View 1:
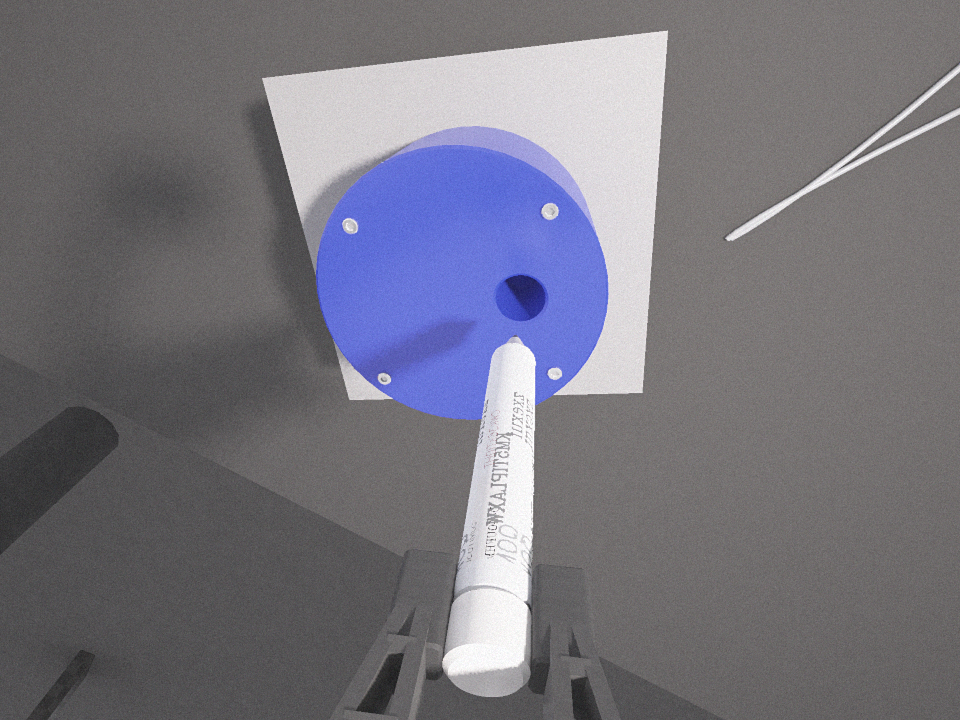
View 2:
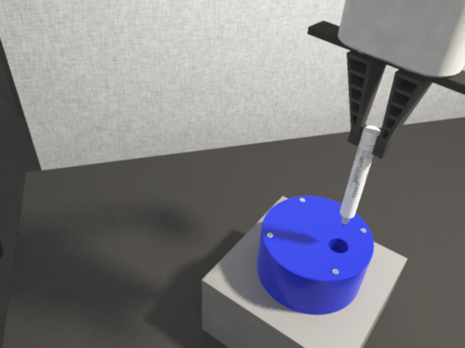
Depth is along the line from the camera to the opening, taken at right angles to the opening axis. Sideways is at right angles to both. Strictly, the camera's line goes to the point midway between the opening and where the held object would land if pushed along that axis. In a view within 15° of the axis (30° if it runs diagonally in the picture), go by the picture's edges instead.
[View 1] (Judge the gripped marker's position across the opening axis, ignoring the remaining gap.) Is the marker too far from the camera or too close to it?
Too far from the camera, by 1.0 mm.
